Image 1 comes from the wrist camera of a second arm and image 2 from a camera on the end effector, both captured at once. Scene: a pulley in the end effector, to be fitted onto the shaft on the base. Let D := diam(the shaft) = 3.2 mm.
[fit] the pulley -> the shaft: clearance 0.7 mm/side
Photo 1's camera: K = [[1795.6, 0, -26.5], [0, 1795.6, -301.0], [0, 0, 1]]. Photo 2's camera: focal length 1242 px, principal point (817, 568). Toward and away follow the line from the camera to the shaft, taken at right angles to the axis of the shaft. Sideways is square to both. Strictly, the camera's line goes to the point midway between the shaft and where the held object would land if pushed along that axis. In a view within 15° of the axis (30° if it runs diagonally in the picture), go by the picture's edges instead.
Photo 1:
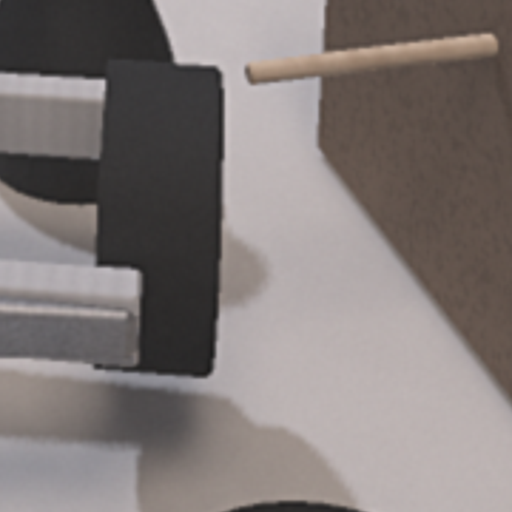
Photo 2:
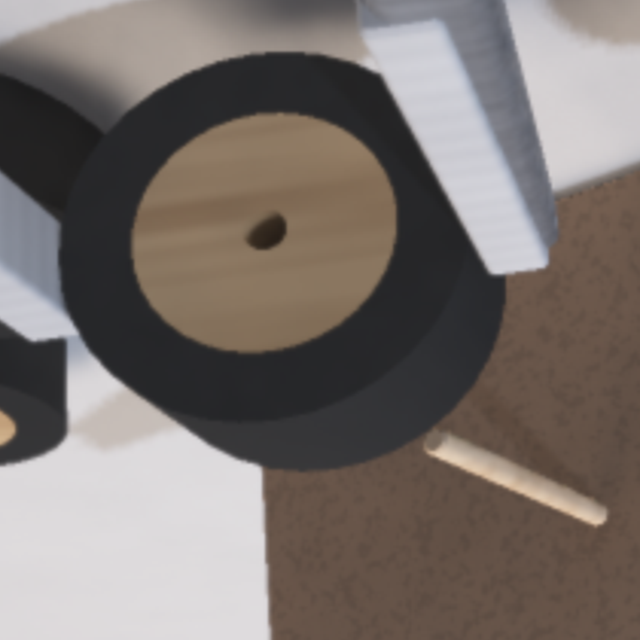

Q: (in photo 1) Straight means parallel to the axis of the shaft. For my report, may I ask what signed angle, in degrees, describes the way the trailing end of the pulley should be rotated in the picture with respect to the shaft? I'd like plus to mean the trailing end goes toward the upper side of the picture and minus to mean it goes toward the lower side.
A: -11°
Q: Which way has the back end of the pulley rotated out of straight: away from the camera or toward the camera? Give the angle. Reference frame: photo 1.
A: Away from the camera, 16°
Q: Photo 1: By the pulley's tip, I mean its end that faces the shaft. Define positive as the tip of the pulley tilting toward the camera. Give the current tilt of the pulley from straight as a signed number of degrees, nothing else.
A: 16
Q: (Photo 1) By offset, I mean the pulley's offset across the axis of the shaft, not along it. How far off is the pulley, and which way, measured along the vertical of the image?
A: 19 mm toward the bottom
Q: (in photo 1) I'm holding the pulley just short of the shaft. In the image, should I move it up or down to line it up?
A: up
